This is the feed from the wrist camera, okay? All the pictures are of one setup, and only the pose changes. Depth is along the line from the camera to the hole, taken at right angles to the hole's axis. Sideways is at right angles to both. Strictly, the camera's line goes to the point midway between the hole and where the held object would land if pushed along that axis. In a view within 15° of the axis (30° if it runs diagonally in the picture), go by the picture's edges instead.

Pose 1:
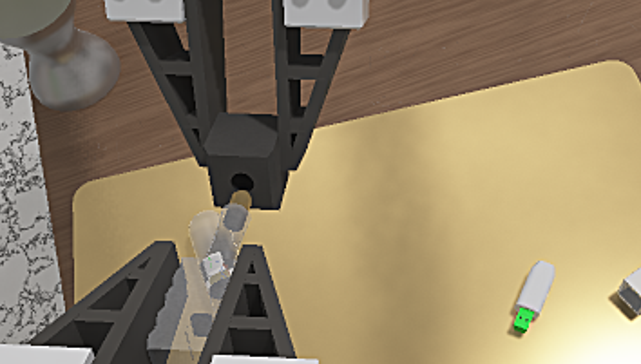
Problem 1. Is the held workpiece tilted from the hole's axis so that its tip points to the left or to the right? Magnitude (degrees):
0.0°
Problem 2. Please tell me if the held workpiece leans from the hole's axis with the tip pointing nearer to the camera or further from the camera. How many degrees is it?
0.0°
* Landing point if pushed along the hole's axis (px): [243, 194]

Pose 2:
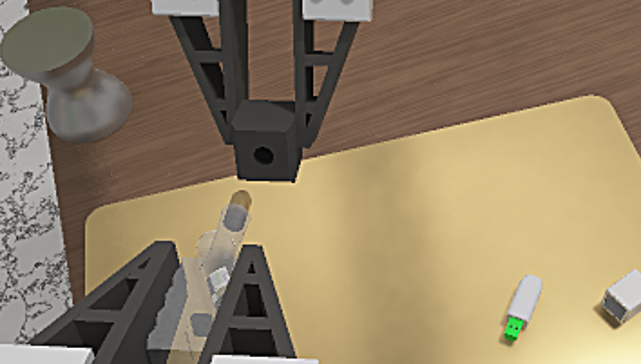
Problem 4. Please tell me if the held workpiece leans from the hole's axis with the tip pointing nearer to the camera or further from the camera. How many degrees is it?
Nearer, 4.6°
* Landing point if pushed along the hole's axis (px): [262, 146]

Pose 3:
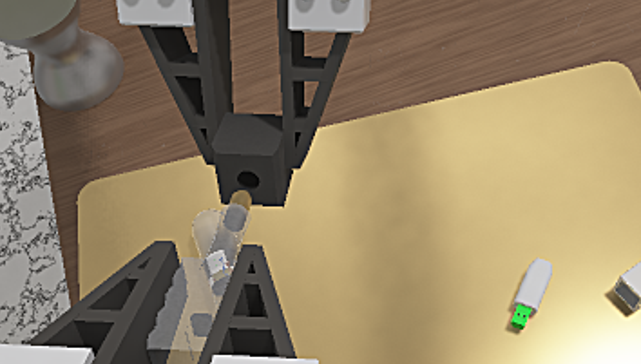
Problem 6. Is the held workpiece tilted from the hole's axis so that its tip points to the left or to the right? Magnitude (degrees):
0.0°
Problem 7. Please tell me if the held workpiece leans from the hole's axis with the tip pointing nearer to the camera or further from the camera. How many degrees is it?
0.0°
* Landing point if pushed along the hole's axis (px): [248, 180]

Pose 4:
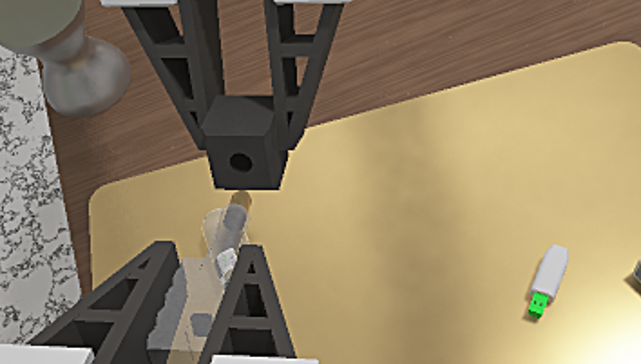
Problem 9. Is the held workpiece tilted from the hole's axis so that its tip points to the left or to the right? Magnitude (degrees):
0.0°
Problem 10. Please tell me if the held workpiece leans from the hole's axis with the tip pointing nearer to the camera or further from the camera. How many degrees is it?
0.0°
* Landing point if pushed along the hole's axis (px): [247, 183]

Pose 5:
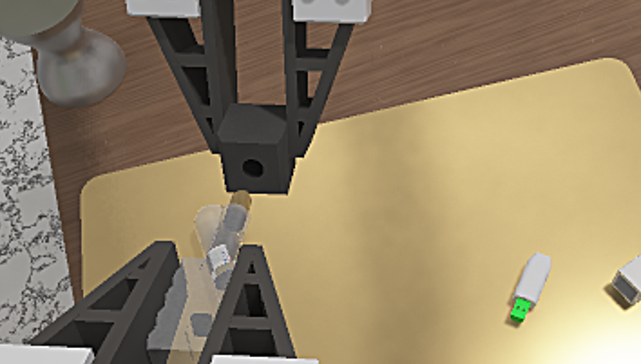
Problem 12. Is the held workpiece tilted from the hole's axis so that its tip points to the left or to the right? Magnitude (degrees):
0.0°
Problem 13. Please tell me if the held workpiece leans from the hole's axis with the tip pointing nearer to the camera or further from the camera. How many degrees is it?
0.0°
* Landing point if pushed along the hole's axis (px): [252, 168]

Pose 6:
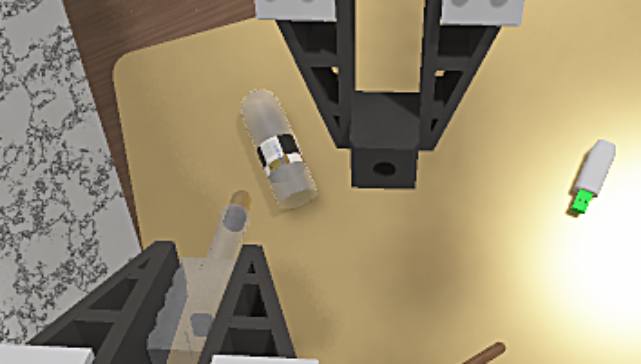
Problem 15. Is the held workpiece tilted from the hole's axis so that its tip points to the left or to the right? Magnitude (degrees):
Right, 3.3°
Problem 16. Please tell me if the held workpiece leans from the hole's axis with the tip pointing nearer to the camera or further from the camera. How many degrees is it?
Further, 15.7°
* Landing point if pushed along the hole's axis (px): [248, 168]
